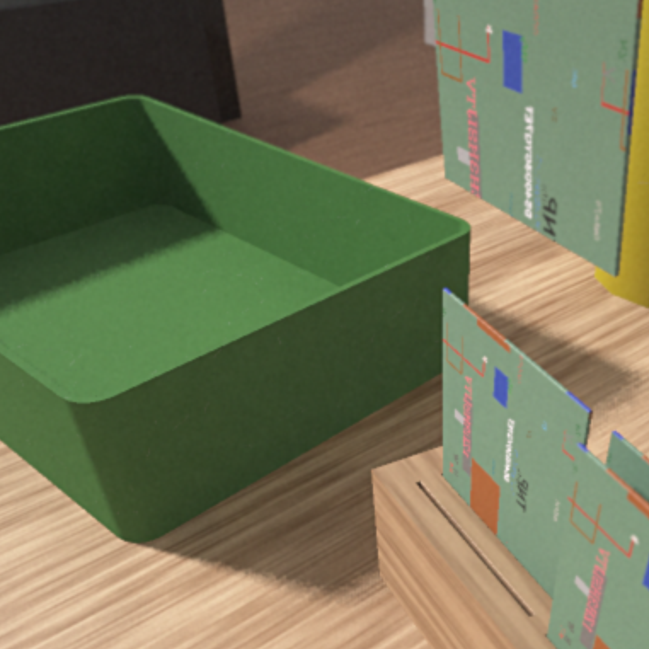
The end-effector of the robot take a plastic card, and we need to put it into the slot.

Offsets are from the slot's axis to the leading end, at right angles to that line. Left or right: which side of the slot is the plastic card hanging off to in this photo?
right

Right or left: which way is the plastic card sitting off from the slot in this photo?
right

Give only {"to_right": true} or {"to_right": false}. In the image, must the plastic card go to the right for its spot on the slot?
{"to_right": false}

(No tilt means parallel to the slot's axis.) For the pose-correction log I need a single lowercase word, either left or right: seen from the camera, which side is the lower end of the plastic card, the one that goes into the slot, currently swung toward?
right
